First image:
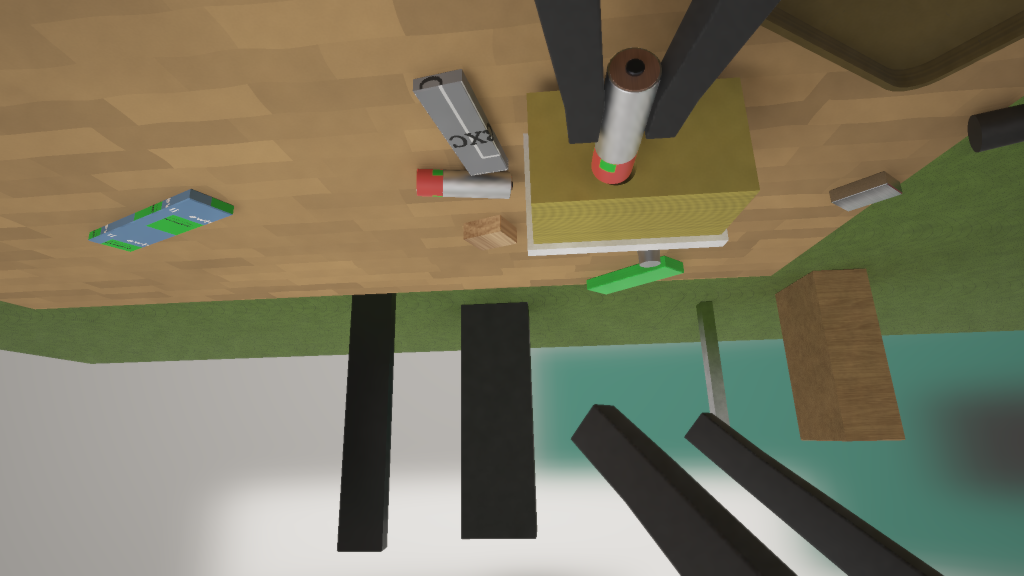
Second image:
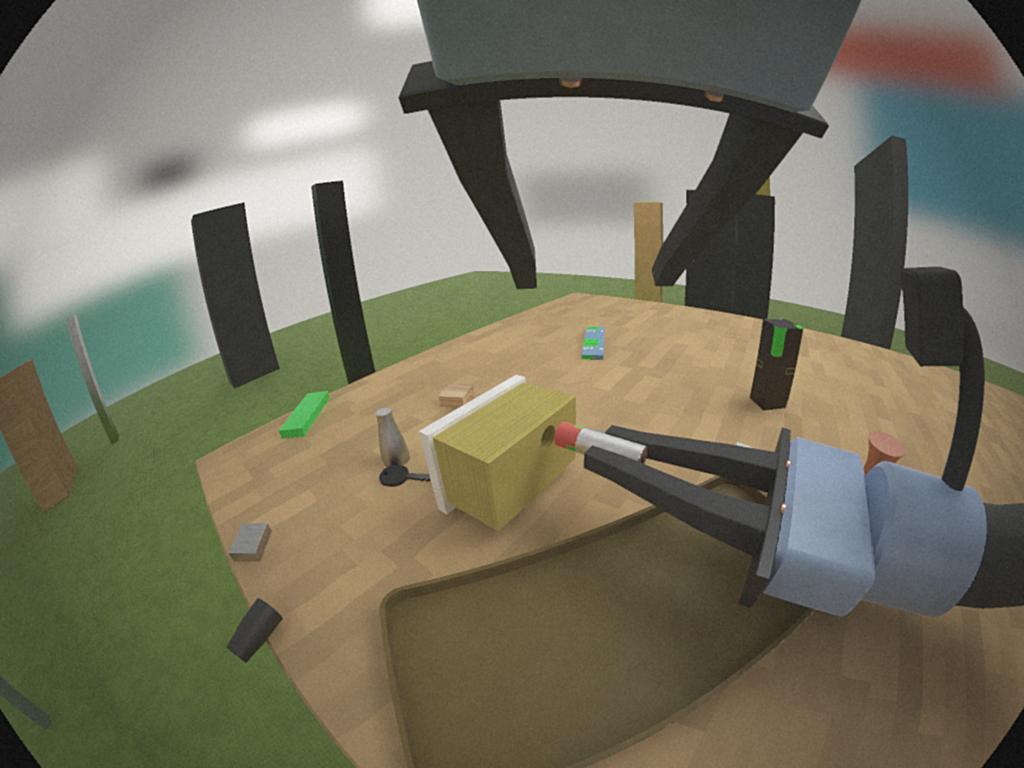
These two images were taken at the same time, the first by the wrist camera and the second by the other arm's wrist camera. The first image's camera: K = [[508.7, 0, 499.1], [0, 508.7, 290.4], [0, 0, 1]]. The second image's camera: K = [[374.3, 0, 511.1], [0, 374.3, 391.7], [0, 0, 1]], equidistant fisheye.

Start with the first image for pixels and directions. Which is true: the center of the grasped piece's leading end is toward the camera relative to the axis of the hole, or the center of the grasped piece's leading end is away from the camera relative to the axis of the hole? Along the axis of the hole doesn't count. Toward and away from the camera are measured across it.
Toward
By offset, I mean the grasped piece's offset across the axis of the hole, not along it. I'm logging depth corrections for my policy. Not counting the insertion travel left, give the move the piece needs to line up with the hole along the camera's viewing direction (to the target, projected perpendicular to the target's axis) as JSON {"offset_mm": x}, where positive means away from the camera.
{"offset_mm": 4.0}
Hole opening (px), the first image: (615, 166)
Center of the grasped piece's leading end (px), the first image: (611, 166)
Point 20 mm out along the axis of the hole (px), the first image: (623, 136)
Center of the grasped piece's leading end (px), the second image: (560, 433)
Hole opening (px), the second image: (548, 437)
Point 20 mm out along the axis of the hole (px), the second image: (578, 447)
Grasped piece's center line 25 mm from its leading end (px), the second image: (599, 446)
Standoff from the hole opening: 6.8 mm
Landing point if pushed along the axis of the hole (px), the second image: (550, 430)
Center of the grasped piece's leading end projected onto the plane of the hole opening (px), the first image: (609, 175)
